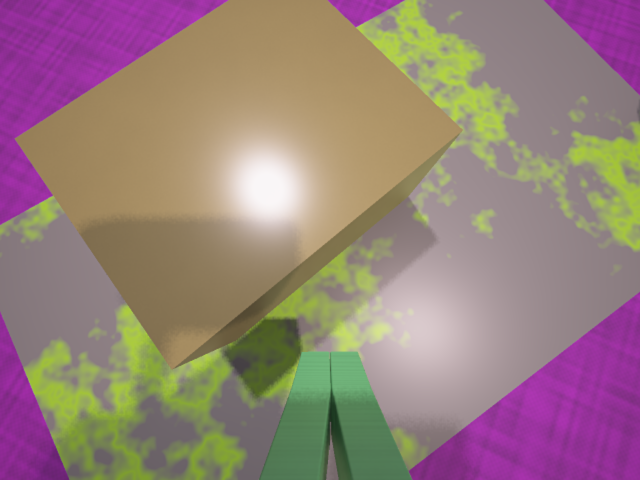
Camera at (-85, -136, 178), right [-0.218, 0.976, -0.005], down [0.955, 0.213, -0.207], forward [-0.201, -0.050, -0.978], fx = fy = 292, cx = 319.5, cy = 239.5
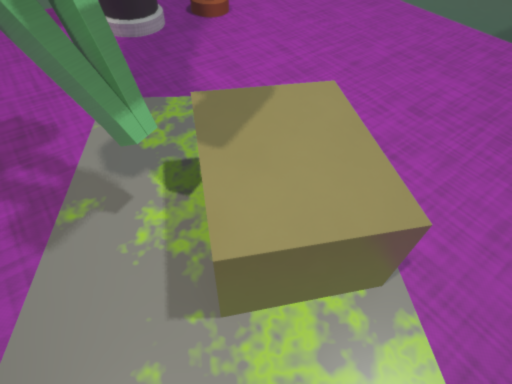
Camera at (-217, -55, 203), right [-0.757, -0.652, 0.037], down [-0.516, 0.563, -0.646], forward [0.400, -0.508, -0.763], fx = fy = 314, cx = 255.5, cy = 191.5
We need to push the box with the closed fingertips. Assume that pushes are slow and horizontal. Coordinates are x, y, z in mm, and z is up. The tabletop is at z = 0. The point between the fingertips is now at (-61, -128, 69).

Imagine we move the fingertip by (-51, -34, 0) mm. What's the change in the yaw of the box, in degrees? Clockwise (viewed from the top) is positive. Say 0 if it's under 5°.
0

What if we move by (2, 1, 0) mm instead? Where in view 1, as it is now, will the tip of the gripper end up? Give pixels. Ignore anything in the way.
(331, 382)

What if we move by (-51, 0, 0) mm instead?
(357, 236)
